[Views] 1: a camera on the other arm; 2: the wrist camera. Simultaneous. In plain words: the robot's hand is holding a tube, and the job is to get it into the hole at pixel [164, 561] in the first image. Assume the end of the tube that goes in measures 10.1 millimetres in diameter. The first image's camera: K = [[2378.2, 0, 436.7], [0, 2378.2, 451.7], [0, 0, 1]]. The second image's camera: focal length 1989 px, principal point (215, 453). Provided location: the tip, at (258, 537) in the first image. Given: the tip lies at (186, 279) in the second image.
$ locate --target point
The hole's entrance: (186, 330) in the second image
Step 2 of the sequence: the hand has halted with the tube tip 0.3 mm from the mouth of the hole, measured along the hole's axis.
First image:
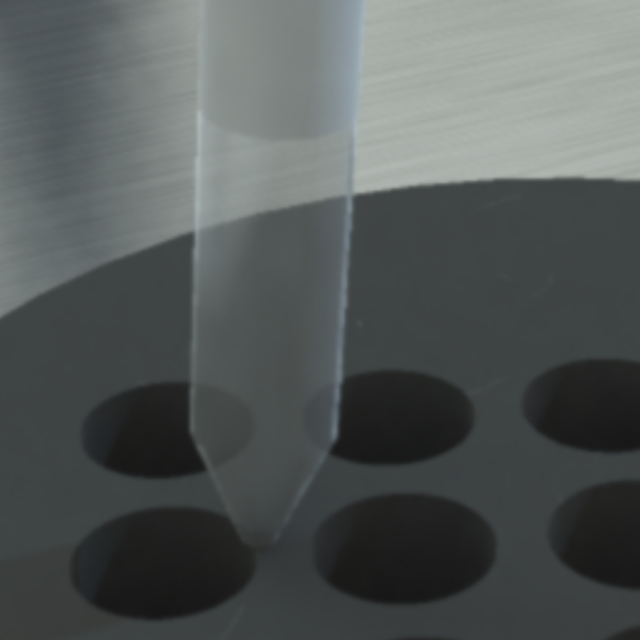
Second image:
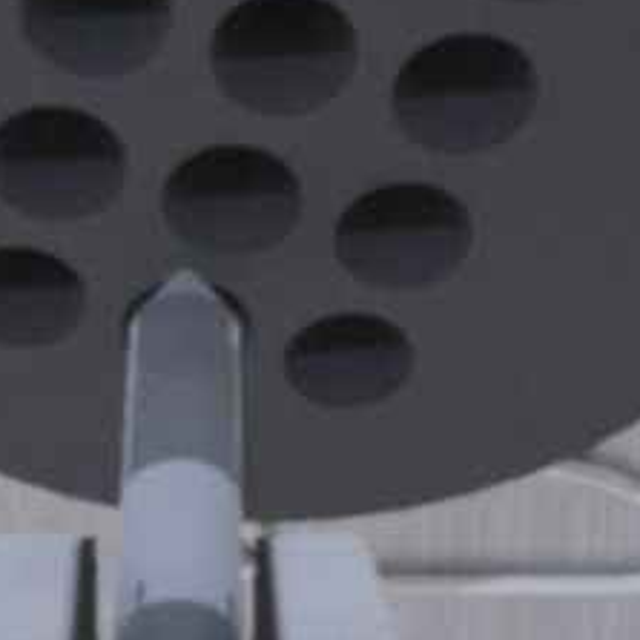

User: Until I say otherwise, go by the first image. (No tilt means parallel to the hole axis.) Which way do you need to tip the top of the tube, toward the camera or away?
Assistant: toward
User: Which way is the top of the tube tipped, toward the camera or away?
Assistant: away
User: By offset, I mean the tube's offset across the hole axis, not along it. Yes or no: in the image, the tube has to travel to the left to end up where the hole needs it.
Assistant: Yes
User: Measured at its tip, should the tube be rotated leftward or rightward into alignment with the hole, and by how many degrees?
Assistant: Rightward, 6°
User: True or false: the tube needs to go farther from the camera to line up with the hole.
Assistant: False
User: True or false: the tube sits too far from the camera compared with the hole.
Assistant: True
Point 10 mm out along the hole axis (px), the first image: (152, 442)
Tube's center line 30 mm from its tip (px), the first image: (276, 147)
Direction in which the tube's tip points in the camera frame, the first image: [-0.08, 0.85, 0.52]
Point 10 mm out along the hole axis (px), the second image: (186, 401)
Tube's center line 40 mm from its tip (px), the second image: (179, 565)
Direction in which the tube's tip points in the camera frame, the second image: [0.00, -0.64, 0.77]
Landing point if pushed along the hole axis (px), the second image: (186, 277)
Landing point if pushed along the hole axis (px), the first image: (258, 540)
